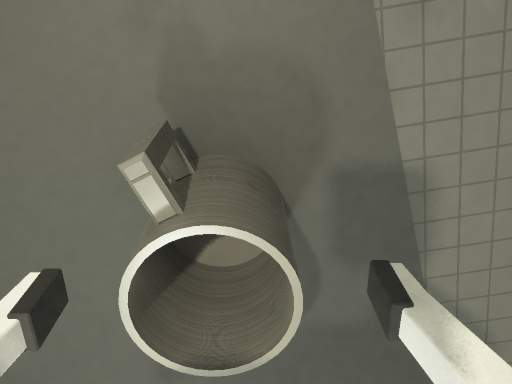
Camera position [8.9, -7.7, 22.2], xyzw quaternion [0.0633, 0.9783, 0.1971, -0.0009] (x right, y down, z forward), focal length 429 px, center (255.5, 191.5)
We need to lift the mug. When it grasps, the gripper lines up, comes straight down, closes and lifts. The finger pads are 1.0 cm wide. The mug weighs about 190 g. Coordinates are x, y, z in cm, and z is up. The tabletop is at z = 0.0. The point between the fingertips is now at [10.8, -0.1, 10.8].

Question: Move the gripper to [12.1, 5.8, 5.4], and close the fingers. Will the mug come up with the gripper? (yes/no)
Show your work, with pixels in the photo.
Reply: Open fingertips: [116, 324] and [312, 318]
Their height above the table: 5.4 cm
Way in: clear.
The fingers overlap it by 3.0 cm from their tips.
They meet a corner or a slope.
That's too steep for friction to hold.
Answer: no

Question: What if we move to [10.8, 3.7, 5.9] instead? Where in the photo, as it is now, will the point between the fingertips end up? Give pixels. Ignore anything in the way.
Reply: [237, 288]

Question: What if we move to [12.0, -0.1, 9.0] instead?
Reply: [185, 256]
